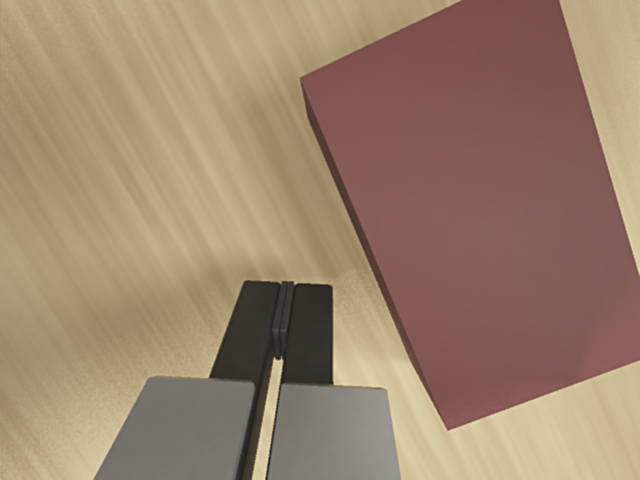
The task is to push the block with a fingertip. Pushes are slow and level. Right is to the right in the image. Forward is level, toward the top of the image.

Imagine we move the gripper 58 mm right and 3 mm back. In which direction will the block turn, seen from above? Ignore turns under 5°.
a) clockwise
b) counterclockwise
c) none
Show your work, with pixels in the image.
The push goes from (288, 295) to (465, 306).
In the image, it goes mostly right.
The center of mass is at (459, 218).
The push's line passes below the center of mass.
Pushing right, below the center of mass, turns it counterclockwise.
Answer: b
